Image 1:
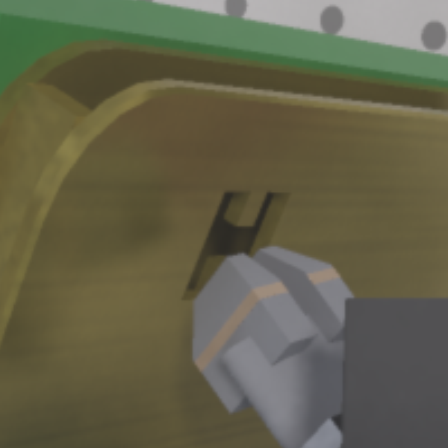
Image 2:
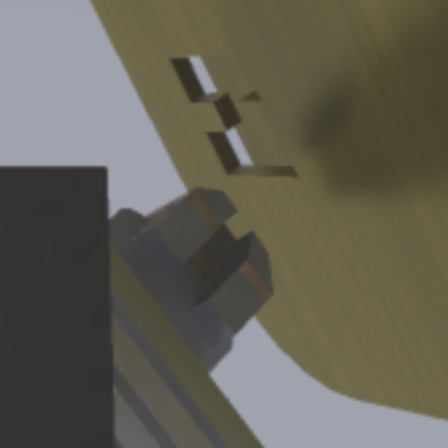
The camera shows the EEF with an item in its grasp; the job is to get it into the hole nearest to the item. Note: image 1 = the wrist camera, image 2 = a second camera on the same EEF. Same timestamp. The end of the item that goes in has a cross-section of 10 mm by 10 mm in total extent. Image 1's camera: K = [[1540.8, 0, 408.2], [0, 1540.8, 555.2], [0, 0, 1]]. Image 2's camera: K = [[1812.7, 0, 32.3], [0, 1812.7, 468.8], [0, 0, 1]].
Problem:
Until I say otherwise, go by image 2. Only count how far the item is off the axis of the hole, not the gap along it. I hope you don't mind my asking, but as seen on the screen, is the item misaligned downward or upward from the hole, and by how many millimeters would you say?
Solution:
Downward, 6.9 mm

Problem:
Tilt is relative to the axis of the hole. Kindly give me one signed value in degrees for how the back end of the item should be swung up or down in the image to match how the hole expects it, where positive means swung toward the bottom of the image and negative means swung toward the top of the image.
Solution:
-7°

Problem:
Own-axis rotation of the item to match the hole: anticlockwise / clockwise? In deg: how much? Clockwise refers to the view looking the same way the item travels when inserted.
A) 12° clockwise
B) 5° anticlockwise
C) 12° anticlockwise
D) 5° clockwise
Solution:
A

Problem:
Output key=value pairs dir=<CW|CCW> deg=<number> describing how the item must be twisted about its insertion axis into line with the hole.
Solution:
dir=CW deg=12

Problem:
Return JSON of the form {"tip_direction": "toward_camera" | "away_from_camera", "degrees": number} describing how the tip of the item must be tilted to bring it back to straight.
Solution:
{"tip_direction": "toward_camera", "degrees": 20}

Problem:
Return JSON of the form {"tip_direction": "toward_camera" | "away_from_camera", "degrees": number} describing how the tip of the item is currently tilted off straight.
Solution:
{"tip_direction": "away_from_camera", "degrees": 20}

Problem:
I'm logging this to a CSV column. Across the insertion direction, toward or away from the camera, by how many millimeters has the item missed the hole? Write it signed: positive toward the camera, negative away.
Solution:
-2.6

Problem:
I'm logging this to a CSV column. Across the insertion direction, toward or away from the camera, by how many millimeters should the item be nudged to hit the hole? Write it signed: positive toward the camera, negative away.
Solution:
2.6
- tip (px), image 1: [234, 273]
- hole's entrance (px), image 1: [237, 245]
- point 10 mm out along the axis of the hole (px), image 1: [322, 301]
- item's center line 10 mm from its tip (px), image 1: [301, 367]
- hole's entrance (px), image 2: [232, 116]
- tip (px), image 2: [221, 233]
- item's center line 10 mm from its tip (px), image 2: [152, 303]
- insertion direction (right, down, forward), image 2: [0.78, -0.57, 0.26]
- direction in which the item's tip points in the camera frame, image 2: [0.57, -0.60, 0.56]
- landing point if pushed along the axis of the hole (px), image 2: [270, 198]
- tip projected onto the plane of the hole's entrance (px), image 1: [190, 243]
